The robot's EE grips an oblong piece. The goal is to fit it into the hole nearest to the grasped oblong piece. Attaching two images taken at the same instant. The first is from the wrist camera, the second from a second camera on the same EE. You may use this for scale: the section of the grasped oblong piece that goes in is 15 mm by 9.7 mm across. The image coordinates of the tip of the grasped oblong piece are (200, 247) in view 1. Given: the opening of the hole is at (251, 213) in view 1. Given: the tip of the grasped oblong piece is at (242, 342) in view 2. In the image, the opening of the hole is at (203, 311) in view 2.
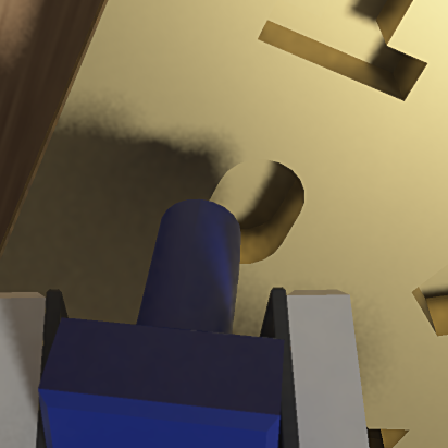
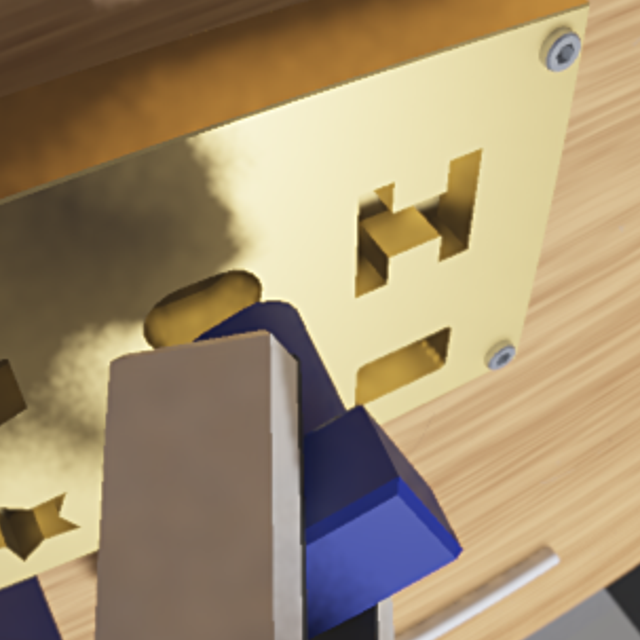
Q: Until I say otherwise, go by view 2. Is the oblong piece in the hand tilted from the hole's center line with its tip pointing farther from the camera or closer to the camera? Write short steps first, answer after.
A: If it were straight, the oblong piece would be seen about 54° from end-on
It's seen about 50° from end-on
Its tail end leans 54 - 50 = 4° closer to the camera, so its tip points farther from the camera
So: farther

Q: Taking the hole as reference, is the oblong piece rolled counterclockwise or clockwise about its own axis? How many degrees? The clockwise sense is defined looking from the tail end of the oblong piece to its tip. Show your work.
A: Across its tip, its midline runs from (189, 374) to (296, 309)
Matched to the hole, that would run from (180, 359) to (302, 325)
So it's rolled about 24° counterclockwise
So: 24° counterclockwise

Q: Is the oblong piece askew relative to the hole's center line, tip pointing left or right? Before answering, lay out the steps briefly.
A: Tip at (242, 342)
30 mm back along its center line: (333, 557)
If it were straight, that would be at (374, 546)
The difference has a component of 39.4 px left
At about 10.21 px/mm, that's 39.4 / 10.21 = 3.9 mm
Its tail end leans asin(3.9 / 30) = 7° that way, so its tip points right
So: right

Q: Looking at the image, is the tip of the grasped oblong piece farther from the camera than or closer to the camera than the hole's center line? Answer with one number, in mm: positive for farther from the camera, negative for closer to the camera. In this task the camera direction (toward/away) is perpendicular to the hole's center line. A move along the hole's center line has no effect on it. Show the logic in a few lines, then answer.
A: View 2: tip at (242, 342), hole at (203, 311)
View 1: tip at (200, 247), hole at (251, 213)
Let g be the gap along the axis, d the offset away from view 2's camera, and s the offset to the right in view 2
s ≈ 2.0 mm
In view 2 it looks 5.3 mm out along the axis: 0.78 g + 0.62 d - 0.01 s = 5.3
In view 1 it looks -6.4 mm across the axis (right is positive): 0.98 d + 0.22 s = -6.4
Solving: g = 12.4 mm, d = -7.0 mm
So: -7.0
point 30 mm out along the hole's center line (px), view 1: (260, 370)
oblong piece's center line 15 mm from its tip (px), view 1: (183, 341)
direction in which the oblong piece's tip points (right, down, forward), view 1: [0.15, -0.56, 0.82]
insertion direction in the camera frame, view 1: [0.05, -0.46, 0.89]
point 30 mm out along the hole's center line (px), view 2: (314, 489)
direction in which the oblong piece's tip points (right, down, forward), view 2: [-0.31, -0.61, 0.73]
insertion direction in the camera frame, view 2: [-0.45, -0.60, 0.67]
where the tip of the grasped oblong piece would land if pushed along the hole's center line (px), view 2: (198, 273)
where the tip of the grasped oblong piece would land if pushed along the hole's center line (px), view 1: (201, 193)
